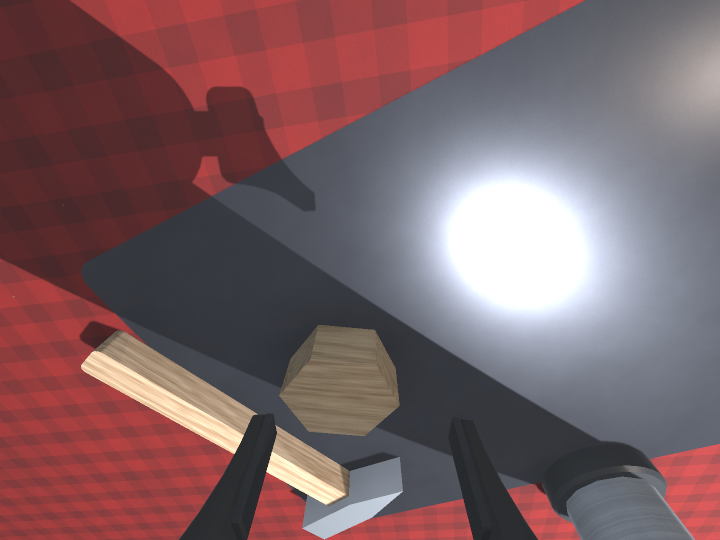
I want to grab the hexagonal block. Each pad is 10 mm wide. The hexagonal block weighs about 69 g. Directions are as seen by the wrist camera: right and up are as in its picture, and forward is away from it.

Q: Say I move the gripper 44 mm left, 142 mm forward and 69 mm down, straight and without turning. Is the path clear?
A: No.

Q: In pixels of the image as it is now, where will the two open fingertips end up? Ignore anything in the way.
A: (269, 420) and (339, 421)

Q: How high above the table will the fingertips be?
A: 7 mm

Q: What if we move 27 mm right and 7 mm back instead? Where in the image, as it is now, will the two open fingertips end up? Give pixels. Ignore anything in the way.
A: (363, 435) and (552, 439)

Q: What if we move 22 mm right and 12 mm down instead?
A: (346, 460) and (521, 465)

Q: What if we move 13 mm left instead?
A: (233, 422) and (406, 426)

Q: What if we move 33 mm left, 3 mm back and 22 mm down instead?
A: (163, 501) and (341, 506)

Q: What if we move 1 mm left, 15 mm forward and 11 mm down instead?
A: (285, 431) and (435, 435)

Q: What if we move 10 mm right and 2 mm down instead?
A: (307, 427) and (481, 431)

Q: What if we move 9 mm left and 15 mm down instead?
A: (246, 471) and (420, 476)

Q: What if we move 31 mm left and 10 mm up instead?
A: (175, 390) and (348, 394)
